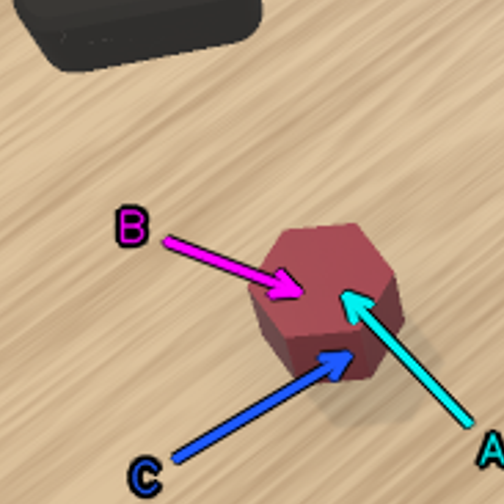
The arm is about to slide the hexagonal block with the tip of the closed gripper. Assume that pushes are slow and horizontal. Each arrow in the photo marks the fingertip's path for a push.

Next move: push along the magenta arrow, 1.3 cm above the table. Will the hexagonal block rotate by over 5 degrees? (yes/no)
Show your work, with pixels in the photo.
The push goes from (167, 241) to (296, 291).
In the photo, it goes mostly right.
The center of mass is at (327, 304).
The push's line passes through the center of mass.
Pushing right, through the center of mass, slides it with almost no turn.
Answer: no
